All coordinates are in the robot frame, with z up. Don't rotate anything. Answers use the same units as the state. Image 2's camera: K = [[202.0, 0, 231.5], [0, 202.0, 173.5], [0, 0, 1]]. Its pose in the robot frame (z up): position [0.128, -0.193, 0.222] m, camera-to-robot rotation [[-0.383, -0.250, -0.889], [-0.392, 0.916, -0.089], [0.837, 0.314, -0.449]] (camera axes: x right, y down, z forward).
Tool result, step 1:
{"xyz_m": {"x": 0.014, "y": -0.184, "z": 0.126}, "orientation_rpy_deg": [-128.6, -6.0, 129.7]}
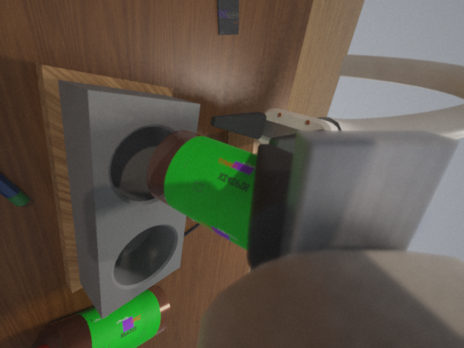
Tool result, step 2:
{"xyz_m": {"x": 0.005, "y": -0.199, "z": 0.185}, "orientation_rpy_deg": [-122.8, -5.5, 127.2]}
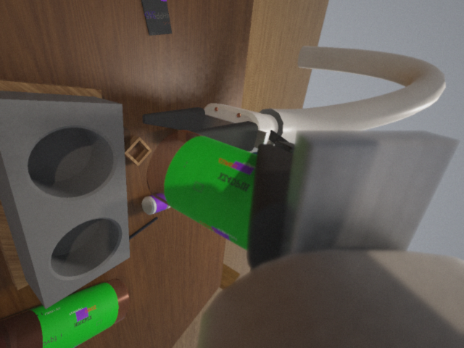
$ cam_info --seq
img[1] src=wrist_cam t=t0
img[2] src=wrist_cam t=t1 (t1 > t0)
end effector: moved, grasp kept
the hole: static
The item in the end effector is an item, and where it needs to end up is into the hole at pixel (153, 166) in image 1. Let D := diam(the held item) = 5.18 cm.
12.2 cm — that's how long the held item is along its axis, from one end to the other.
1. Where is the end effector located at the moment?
{"x": 0.005, "y": -0.199, "z": 0.185}
